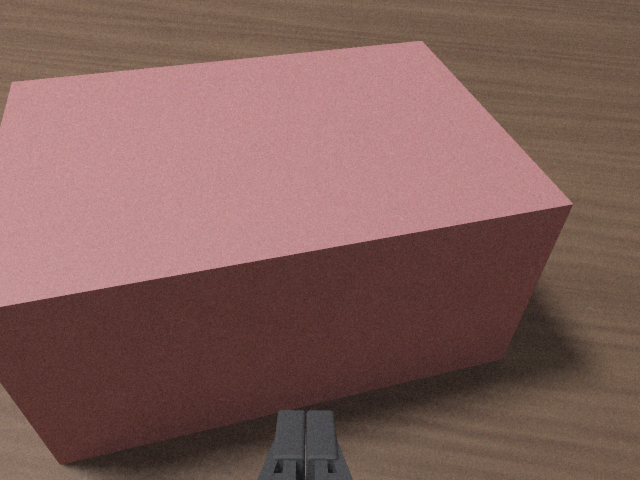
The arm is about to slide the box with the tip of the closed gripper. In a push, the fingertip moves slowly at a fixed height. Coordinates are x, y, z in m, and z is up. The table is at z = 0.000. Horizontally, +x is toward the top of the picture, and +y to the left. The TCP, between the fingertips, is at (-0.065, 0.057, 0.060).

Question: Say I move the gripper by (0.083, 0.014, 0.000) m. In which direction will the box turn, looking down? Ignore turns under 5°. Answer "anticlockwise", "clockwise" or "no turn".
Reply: no turn
